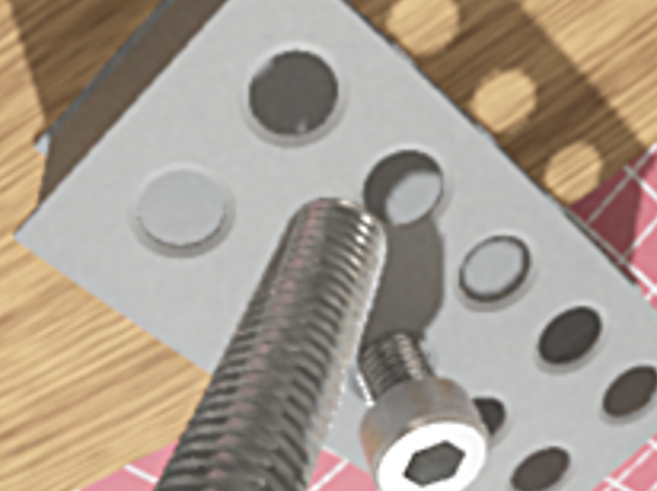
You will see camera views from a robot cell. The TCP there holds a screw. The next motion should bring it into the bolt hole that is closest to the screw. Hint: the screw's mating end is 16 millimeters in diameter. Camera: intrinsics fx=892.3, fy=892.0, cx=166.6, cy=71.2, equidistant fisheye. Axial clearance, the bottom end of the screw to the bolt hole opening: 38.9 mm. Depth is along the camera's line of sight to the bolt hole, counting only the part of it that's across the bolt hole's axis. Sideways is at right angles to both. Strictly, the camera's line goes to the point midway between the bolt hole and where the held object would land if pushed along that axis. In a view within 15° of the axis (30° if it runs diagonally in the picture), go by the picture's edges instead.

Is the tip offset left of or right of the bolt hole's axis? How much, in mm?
3.7 mm left
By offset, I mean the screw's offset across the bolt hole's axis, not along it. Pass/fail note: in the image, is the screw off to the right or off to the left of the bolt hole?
Off to the left
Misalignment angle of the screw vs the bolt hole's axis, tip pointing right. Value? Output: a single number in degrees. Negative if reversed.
24
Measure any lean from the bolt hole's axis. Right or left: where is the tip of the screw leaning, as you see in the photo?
right
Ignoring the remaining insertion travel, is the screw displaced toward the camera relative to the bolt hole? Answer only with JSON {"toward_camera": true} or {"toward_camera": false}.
{"toward_camera": false}
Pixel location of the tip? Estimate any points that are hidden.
(336, 238)
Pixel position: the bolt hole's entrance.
(294, 95)
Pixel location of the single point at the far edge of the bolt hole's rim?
(312, 133)
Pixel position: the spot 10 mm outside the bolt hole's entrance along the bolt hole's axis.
(304, 115)
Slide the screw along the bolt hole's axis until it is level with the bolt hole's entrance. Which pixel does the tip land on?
(293, 138)
